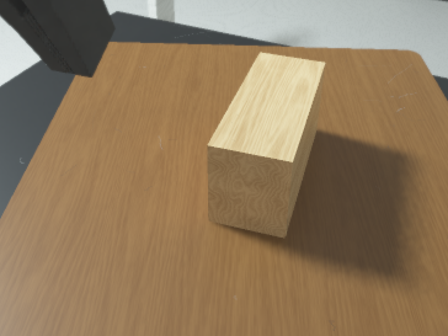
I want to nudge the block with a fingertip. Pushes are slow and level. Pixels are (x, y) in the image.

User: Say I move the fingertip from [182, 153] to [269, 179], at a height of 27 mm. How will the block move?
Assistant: It slides, and turns counterclockwise by about 35° (seen from above).
